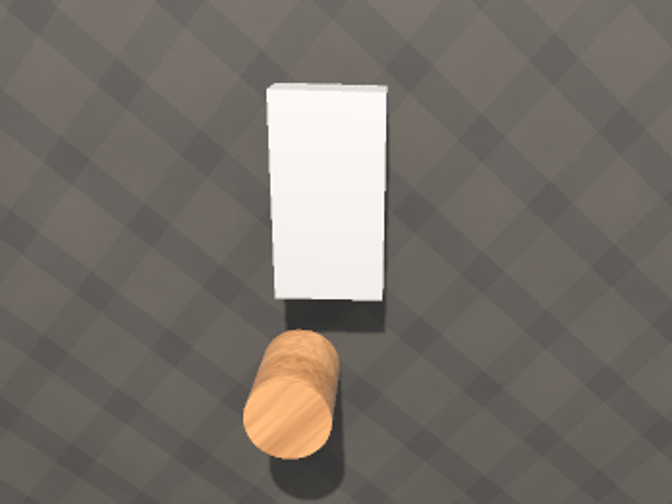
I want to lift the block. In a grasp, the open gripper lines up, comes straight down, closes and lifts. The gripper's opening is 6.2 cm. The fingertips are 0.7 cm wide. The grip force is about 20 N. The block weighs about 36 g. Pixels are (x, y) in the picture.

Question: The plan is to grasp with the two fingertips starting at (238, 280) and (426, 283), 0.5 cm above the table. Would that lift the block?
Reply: Yes
